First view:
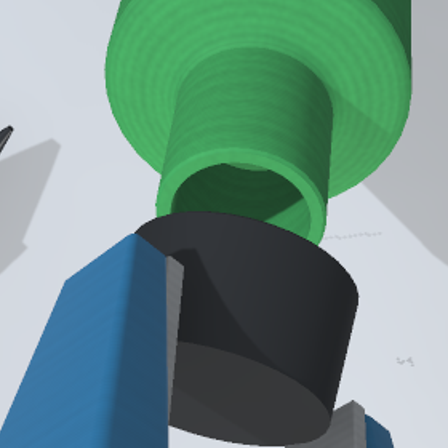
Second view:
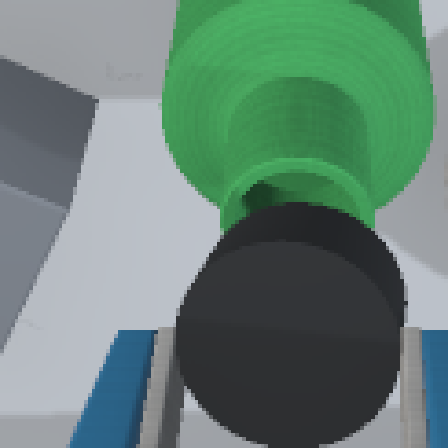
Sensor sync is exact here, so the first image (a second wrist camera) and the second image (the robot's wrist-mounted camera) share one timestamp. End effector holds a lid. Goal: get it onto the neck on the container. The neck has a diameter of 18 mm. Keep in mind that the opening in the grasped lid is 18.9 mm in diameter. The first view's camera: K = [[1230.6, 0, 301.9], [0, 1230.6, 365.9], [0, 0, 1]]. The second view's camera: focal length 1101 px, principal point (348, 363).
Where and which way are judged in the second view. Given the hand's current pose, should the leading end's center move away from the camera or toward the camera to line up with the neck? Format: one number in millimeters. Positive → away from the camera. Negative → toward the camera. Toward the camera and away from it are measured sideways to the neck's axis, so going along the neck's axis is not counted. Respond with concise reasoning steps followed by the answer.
The second view: leading end at (303, 301), neck at (297, 224)
The first view: leading end at (244, 274), neck at (240, 218)
Let g be the gap along the axis, d the offset away from the second view's camera, and s the offset to the right in the second view
s ≈ 0.8 mm
In the second view it looks 8.4 mm out along the axis: 0.6 g + 0.8 d = 8.4
In the first view it looks 5.3 mm out along the axis: 0.66 g - 0.55 d - 0.51 s = 5.3
Solving: g = 10.7 mm, d = 2.5 mm
Final answer: -2.5
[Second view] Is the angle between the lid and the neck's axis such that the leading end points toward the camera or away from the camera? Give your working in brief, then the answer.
If it were straight, the lid would be seen about 41° from end-on
It's seen about 23° from end-on
Its back end leans 41 - 23 = 18° toward the camera, so its leading end points away from the camera
Final answer: away
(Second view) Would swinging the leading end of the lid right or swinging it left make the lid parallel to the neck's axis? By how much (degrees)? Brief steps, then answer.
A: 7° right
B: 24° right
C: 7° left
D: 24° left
Leading end at (303, 301)
10 mm back along its center line: (291, 337)
If it were straight, that would be at (303, 363)
The difference has a component of 12.4 px left
At about 9.66 px/mm, that's 12.4 / 9.66 = 1.3 mm
Its back end leans asin(1.3 / 10) = 7° that way, so its leading end points right
Final answer: C
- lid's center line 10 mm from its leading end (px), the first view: (219, 365)
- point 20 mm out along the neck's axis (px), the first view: (221, 359)
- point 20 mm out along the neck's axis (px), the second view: (295, 341)
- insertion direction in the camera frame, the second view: [-0.03, -0.70, 0.72]
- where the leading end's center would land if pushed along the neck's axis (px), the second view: (304, 241)
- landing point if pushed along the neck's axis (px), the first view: (253, 202)
